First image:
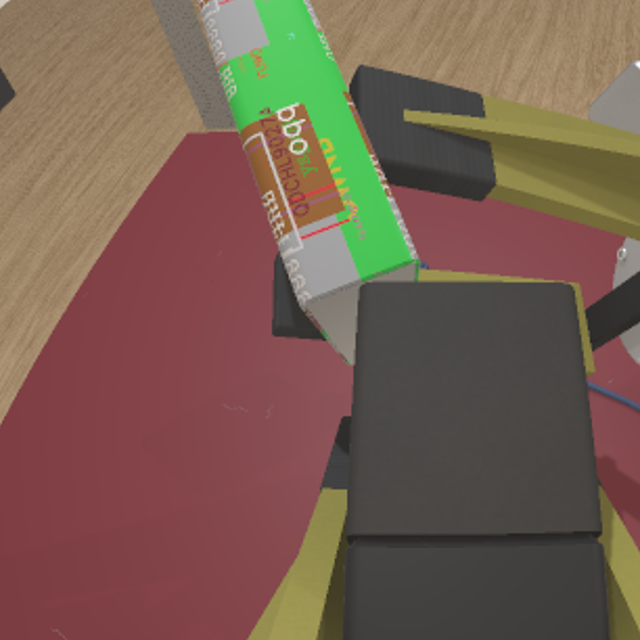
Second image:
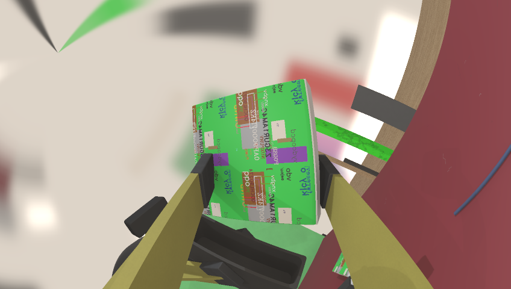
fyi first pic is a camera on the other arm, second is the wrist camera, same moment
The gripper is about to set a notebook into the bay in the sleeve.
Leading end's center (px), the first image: (373, 328)
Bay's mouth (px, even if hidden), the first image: (454, 422)
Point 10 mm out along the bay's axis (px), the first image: (453, 378)
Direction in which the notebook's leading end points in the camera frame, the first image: [0.37, 0.92, -0.09]
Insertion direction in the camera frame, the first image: [0.00, 0.88, -0.47]
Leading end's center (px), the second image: (256, 216)
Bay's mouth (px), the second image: (239, 249)
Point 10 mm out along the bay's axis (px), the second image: (240, 242)
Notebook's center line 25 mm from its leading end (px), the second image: (252, 182)
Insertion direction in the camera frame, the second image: [-0.10, 0.89, 0.45]
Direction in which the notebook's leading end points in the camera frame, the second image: [0.08, 1.00, -0.04]
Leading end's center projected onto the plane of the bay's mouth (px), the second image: (252, 234)
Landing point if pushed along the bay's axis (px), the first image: (369, 427)
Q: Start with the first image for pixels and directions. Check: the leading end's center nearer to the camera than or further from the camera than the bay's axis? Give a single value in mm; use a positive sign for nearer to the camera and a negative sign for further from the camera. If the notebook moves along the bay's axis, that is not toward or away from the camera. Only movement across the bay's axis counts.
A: -3.2
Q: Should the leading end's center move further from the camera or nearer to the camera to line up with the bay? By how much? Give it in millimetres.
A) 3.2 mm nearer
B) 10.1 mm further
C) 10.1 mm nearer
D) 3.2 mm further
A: A
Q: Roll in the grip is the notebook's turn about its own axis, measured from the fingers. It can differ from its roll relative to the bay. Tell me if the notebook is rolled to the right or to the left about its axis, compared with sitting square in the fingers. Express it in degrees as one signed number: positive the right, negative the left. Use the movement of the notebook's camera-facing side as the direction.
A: -25.5
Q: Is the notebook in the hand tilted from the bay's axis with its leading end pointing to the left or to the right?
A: Right
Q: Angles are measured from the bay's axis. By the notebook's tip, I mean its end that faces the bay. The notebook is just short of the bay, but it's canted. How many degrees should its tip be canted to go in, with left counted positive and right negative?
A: +22.4°
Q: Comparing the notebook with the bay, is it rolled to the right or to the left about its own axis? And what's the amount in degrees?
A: 2.3° left
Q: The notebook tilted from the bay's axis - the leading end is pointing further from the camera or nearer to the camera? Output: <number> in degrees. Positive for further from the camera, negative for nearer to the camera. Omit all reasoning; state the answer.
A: 21.8
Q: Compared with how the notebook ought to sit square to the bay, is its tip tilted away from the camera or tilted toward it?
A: Away from the camera
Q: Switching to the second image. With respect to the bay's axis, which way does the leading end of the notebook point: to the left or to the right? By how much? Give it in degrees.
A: 12.0° right
